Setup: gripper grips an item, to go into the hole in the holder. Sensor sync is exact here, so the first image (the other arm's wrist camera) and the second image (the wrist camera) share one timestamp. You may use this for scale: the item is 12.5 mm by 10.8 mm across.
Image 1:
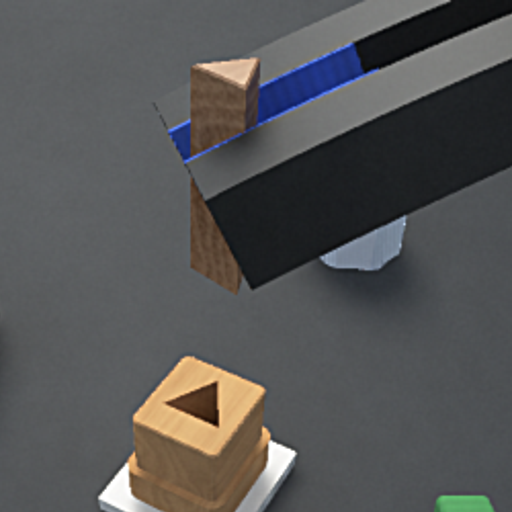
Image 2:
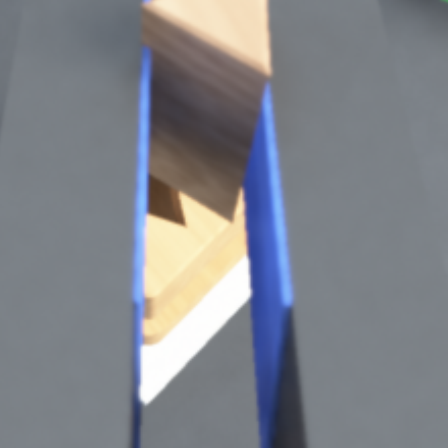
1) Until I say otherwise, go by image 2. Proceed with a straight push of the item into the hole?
No. Twist the item 13 deg anticlockwise, as seen from its top. Shift the item 7 mm to the left and 6 mm further from the camera. Then slide it straight in.
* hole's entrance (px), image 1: [199, 403]
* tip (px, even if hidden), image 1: [225, 274]
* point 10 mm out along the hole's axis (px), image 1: [200, 371]
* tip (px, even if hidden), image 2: [201, 170]
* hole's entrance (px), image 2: [149, 185]
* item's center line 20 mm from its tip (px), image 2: [209, 111]
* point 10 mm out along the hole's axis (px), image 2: [149, 163]
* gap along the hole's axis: 30 mm
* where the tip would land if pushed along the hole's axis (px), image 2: [191, 235]
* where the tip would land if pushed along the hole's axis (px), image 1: [222, 377]
